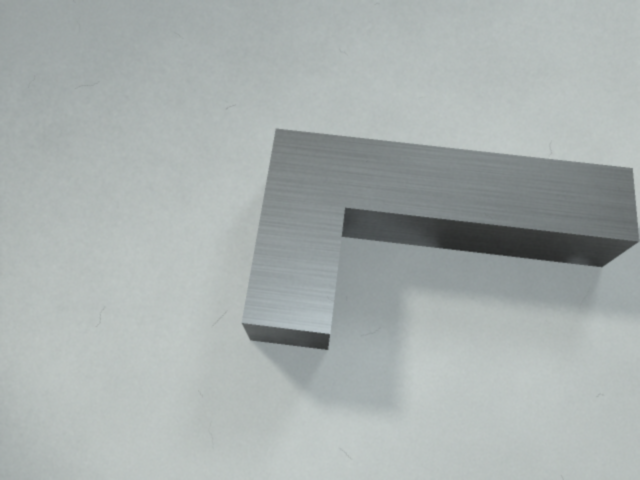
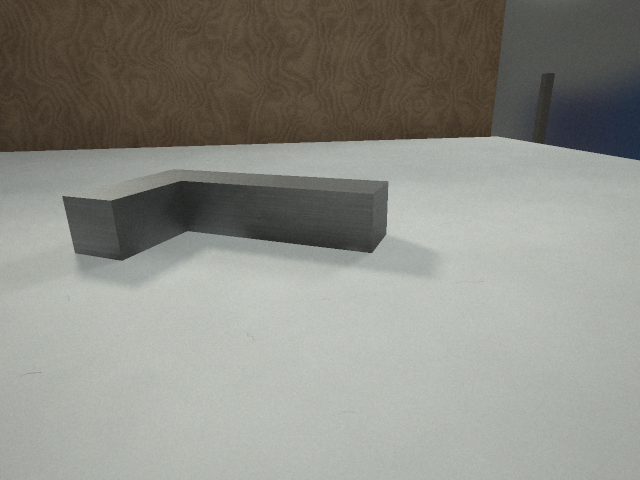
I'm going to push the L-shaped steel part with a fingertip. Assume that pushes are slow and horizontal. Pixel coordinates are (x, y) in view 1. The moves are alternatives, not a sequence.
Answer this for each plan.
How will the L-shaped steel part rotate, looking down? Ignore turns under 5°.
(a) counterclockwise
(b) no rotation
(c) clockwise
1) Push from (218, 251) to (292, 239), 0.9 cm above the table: b
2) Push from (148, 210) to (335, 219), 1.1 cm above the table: b
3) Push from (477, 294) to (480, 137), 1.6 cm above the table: a
